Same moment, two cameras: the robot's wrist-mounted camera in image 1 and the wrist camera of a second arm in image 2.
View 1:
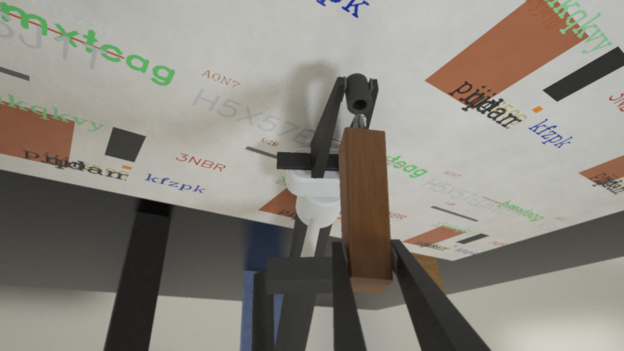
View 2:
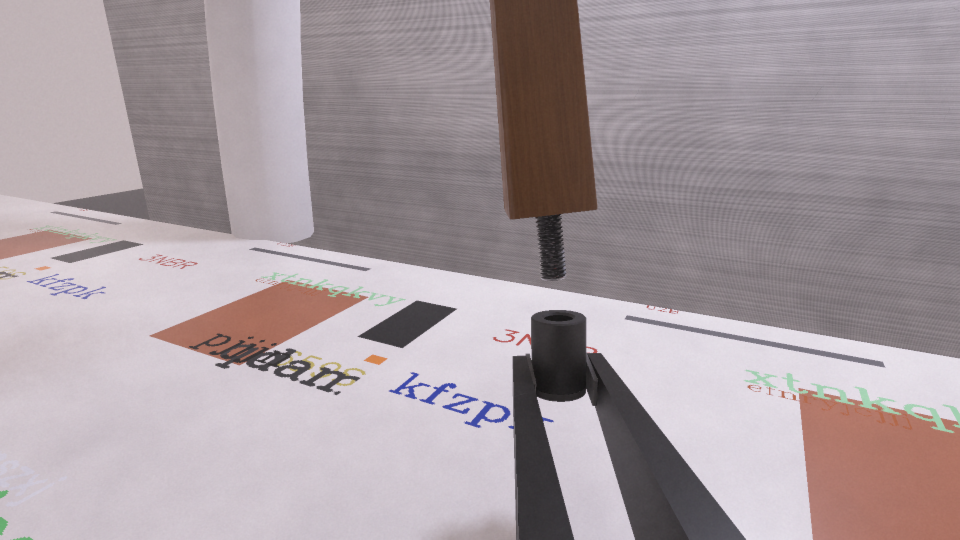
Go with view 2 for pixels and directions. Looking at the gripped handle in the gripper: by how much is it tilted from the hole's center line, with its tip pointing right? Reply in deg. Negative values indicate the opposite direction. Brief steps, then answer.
Tip at [553, 277]
50 mm back along its center line: [539, 105]
If it were straight, that would be at [552, 105]
The difference has a component of 13.2 px left
At about 3.58 px/mm, that's 13.2 / 3.58 = 3.7 mm
Its rear end leans asin(3.7 / 50) = 4° that way, so its tip points right
Answer: 4
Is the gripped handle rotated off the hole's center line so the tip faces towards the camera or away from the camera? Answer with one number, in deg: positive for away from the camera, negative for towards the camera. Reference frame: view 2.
3
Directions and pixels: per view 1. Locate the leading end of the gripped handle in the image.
[359, 118]
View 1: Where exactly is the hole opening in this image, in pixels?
[359, 105]
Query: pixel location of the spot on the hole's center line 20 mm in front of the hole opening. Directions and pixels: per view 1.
[363, 126]
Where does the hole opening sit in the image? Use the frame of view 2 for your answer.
[558, 316]
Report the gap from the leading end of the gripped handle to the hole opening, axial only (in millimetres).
12.3 mm
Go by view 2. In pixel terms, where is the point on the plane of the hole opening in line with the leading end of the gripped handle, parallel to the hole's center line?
[553, 316]
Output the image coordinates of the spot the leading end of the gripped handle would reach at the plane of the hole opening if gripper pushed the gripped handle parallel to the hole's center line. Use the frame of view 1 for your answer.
[357, 105]
